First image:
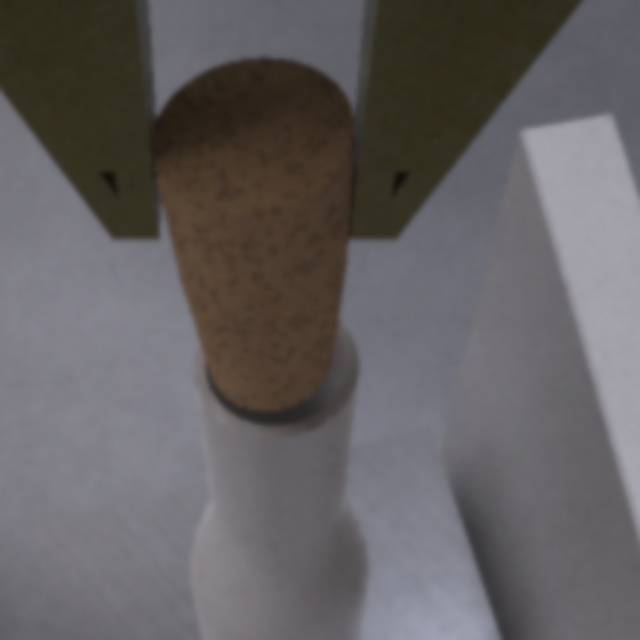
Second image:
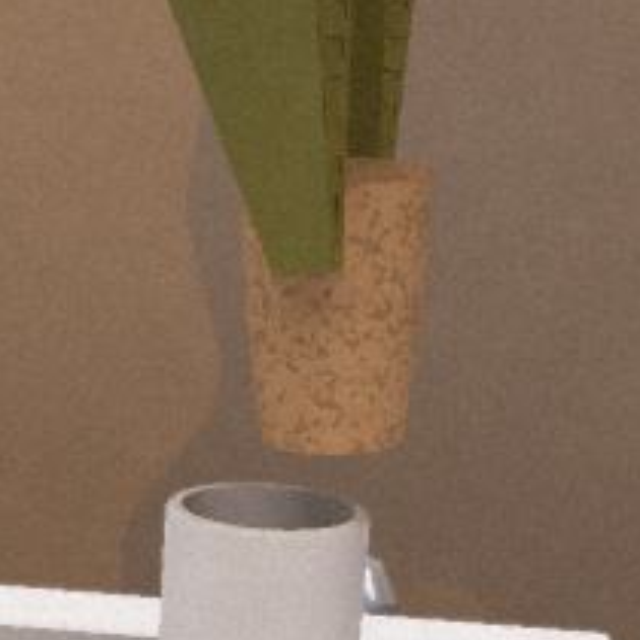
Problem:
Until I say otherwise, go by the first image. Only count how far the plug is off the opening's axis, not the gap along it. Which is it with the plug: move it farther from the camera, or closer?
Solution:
Move it farther from the camera, 6 mm.

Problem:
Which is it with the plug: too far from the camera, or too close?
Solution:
Too close to the camera, 6 mm.

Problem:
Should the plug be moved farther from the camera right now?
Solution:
Yes

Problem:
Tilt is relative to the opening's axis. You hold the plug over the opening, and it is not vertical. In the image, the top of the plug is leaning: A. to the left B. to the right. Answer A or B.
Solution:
A

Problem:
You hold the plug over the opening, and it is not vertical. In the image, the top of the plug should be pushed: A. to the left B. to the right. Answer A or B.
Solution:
B

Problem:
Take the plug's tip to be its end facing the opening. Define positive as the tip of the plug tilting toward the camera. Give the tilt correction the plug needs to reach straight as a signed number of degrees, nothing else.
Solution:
-3

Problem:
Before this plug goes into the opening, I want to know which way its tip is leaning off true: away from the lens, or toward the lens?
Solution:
Toward the lens

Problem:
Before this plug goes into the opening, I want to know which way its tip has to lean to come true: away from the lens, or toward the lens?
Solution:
Away from the lens
